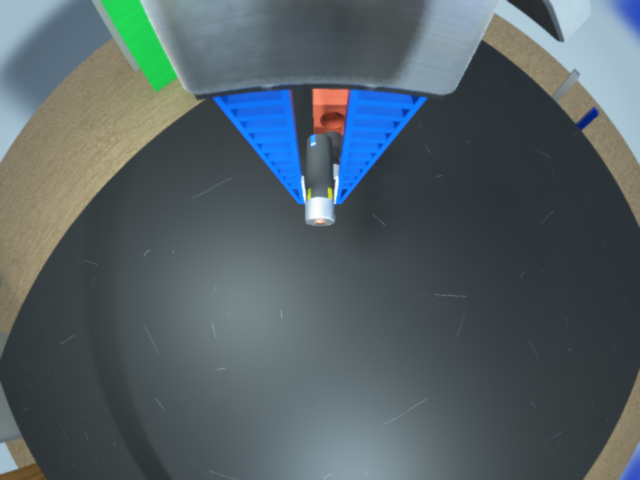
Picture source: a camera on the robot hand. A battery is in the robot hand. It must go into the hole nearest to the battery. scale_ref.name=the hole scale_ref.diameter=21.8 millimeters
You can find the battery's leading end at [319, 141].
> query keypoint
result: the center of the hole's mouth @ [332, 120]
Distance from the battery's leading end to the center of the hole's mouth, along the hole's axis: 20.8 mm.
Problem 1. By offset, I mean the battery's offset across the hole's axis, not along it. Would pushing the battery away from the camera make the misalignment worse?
Yes
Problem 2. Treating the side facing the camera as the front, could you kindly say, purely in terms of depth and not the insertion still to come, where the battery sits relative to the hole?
Behind it
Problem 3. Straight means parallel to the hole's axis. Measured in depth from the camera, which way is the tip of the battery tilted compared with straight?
Toward the camera
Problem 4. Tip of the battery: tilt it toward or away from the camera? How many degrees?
Away, 2°
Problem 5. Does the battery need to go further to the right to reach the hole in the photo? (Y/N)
Y
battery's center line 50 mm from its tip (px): [319, 196]
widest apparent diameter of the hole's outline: 26 px
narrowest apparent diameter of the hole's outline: 17 px
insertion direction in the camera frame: [0.00, -0.96, 0.27]
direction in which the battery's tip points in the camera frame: [0.00, -0.97, 0.24]
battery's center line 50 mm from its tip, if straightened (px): [319, 195]
